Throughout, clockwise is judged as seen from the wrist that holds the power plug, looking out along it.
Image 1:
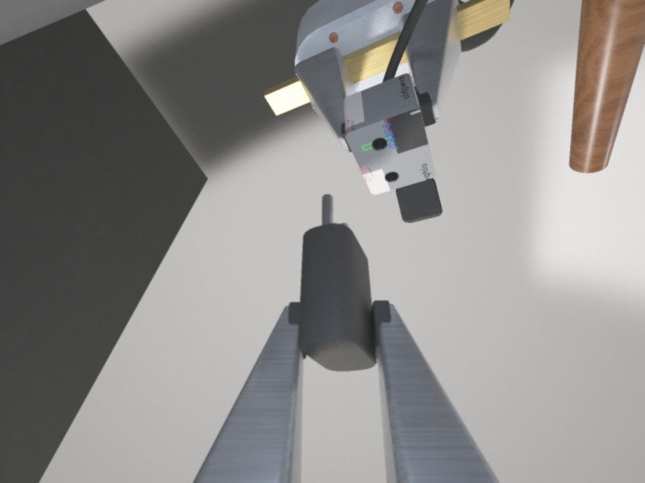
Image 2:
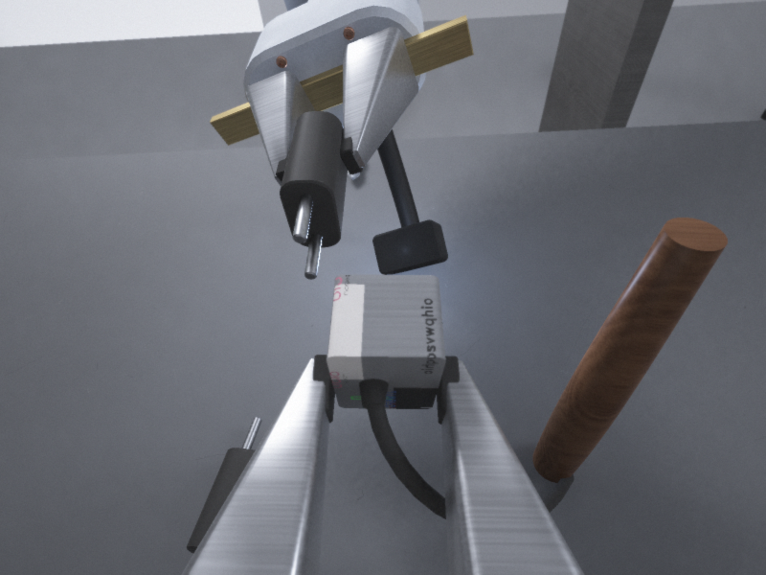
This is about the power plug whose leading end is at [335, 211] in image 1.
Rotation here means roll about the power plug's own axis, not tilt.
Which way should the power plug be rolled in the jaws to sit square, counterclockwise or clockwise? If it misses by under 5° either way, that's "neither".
clockwise
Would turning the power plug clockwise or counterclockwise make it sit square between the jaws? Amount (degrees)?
19° clockwise
